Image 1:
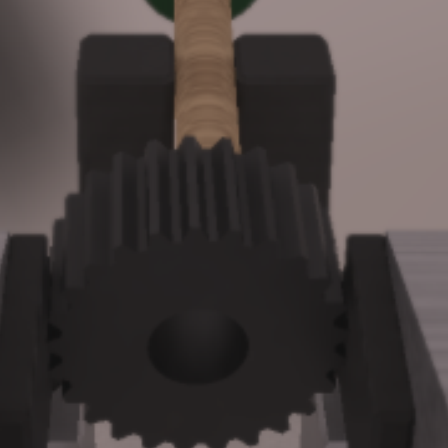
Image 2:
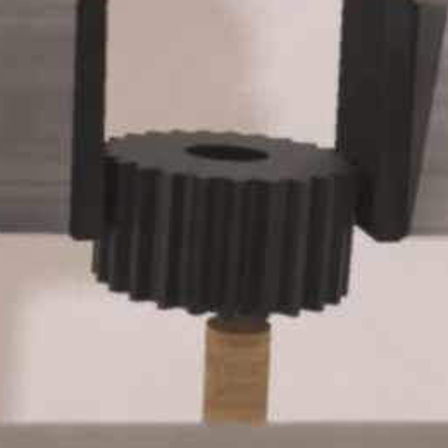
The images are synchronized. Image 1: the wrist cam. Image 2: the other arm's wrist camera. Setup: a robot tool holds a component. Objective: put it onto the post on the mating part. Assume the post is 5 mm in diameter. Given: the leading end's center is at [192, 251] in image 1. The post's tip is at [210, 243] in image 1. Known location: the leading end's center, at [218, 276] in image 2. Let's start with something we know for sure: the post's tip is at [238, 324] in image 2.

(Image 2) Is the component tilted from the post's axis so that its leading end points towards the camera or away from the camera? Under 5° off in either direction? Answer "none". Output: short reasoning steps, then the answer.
Leading end at [218, 276]
10 mm back along its center line: [227, 150]
If it were straight, that would be at [223, 150]
The difference has a component of 0.2 px towards the camera
At about 2.33 px/mm, that's 0.2 / 2.33 = 0.1 mm
Its back end leans asin(0.1 / 10) = 1° that way, so its leading end points away from the camera
Answer: none
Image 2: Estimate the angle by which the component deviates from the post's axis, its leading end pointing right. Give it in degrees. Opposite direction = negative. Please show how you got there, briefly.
Leading end at [218, 276]
10 mm back along its center line: [227, 150]
If it were straight, that would be at [223, 150]
The difference has a component of 3.4 px right
At about 13.19 px/mm, that's 3.4 / 13.19 = 0.3 mm
Its back end leans asin(0.3 / 10) = 2° that way, so its leading end points left
Answer: -2
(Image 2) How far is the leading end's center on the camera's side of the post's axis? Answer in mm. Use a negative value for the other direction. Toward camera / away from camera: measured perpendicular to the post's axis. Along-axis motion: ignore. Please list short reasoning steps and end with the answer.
Image 2: leading end at [218, 276], post at [238, 324]
Image 1: leading end at [192, 251], post at [210, 243]
Let g be the gap along the axis, d the offset away from image 2's camera, and s the offset to the right in image 2
s ≈ -1.7 mm
In image 2 it looks 3.5 mm out along the axis: 0.95 g + 0.32 d = 3.5
In image 1 it looks 0.5 mm out along the axis: 0.62 g - 0.76 d + 0.18 s = 0.5
Solving: g = 3.2 mm, d = 1.5 mm
Answer: -1.5
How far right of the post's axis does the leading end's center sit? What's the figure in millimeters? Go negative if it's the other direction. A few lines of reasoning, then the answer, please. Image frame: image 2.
Leading end at [218, 276], post at [238, 324]
Gap along the axis ≈ 3.2 mm
Pushed straight on, it lands at [216, 316]
Its miss has a component of 22.0 px left
Scale that way ≈ 13.0 px/mm
Offset = 22.0 / 13.0 = 1.7 mm
Answer: -1.7
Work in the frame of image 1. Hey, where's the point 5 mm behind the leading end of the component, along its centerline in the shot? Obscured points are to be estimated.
[195, 298]
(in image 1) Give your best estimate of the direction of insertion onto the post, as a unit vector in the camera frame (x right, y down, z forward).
[0.00, -0.60, 0.80]
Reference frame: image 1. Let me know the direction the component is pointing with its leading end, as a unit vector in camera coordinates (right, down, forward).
[-0.02, -0.61, 0.79]
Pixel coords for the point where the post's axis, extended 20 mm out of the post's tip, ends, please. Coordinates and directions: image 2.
[250, 65]
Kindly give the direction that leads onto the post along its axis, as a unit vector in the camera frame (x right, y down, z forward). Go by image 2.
[-0.02, 0.99, 0.16]
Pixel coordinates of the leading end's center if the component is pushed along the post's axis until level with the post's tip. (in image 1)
[191, 223]
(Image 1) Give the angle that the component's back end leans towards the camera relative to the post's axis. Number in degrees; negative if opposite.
-1
